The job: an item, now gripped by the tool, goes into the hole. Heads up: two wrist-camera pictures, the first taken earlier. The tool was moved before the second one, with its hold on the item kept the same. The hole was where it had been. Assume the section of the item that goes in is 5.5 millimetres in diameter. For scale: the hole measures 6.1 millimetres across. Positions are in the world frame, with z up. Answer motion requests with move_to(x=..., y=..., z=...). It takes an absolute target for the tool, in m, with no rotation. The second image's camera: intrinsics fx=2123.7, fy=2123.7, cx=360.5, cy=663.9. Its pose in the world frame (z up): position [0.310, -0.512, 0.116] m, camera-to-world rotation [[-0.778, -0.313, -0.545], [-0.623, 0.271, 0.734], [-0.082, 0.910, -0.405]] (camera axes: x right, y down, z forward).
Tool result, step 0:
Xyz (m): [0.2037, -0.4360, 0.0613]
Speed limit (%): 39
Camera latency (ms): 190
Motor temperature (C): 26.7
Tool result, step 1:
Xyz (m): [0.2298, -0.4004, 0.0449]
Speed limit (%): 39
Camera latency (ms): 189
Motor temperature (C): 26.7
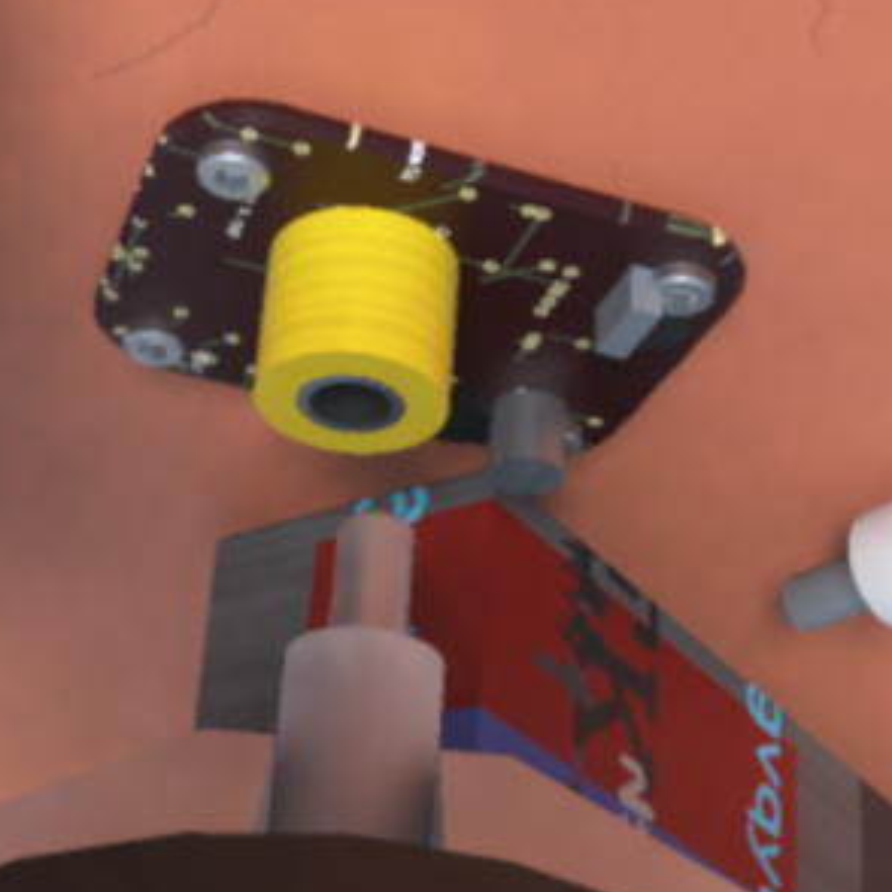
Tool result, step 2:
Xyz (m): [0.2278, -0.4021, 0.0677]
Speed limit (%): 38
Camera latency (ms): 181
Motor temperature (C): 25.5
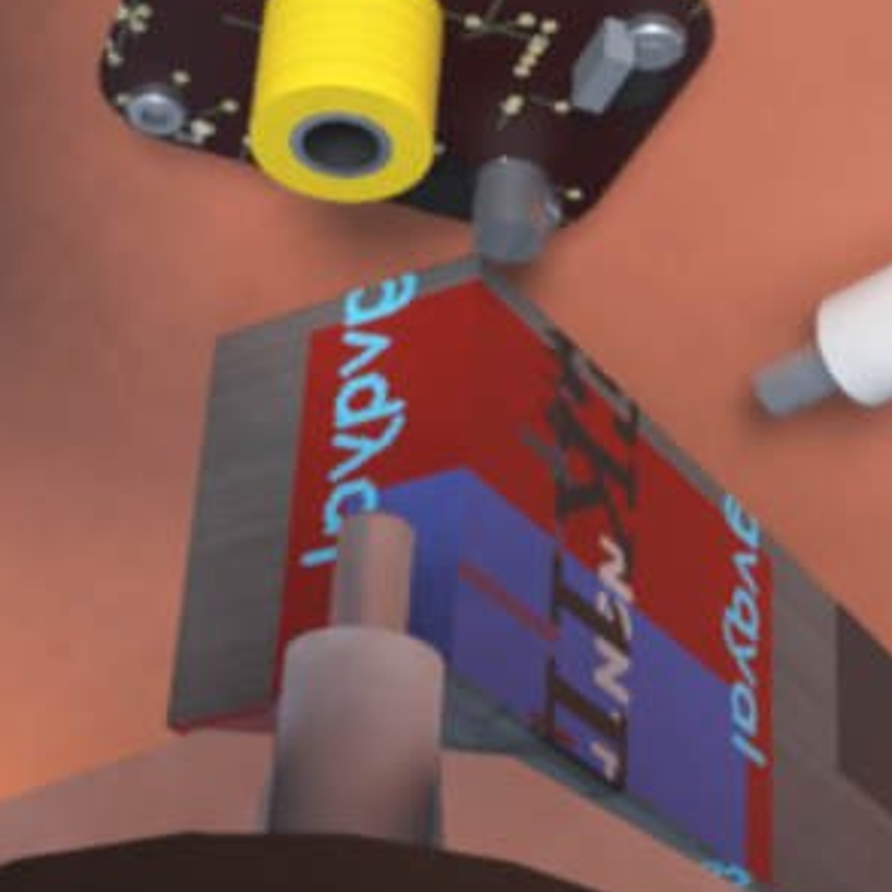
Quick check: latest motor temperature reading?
25.5 C

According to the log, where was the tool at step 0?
[0.2037, -0.4360, 0.0613]
